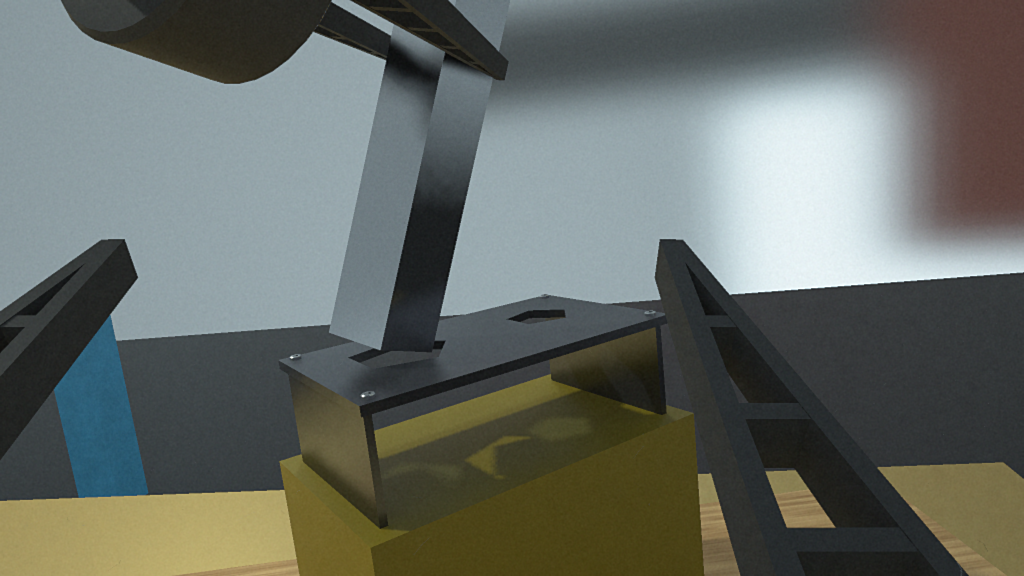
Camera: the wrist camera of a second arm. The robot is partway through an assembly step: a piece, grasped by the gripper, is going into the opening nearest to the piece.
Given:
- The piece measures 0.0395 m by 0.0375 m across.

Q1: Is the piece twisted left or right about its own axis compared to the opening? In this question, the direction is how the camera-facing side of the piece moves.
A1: Right
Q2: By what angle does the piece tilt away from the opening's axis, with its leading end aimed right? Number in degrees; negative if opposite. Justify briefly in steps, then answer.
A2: Leading end at (381, 339)
50 mm back along its center line: (408, 213)
If it were straight, that would be at (362, 211)
The difference has a component of 45.0 px right
At about 2.66 px/mm, that's 45.0 / 2.66 = 16.9 mm
Its top leans asin(16.9 / 50) = 20° that way, so its leading end points left
So: -20
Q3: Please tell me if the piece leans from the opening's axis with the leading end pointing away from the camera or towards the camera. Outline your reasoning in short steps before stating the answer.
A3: If it were straight, the piece would be seen about 77° from end-on
It's seen about 79° from end-on
Its top leans 79 - 77 = 2° away from the camera, so its leading end points towards the camera
So: Towards
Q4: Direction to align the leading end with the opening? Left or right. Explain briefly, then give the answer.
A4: Leading end at (381, 339), opening at (399, 352)
Gap along the axis ≈ 6.5 mm
Pushed straight in, it lands at (383, 355)
Its miss has a component of 16.6 px left
Scale that way ≈ 2.59 px/mm
Offset = 16.6 / 2.59 = 6.4 mm
So: Right
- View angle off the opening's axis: 76°
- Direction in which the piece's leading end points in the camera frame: [-0.22, 0.97, 0.08]
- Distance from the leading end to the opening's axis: 6.5 mm
